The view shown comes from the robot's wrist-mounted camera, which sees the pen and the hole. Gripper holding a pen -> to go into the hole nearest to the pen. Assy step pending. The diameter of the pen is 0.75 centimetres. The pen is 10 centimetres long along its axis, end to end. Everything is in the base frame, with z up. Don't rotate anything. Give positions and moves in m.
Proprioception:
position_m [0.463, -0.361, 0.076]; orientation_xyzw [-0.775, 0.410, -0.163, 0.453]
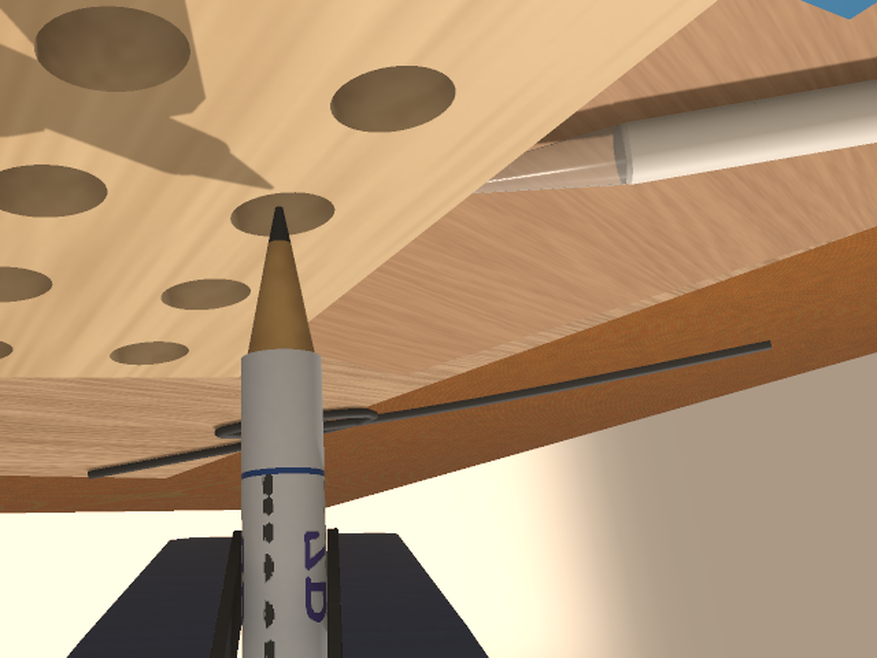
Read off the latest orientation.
[-0.775, 0.410, -0.163, 0.453]
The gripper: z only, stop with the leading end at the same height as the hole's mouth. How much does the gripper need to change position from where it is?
[0.000, 0.000, -0.002]
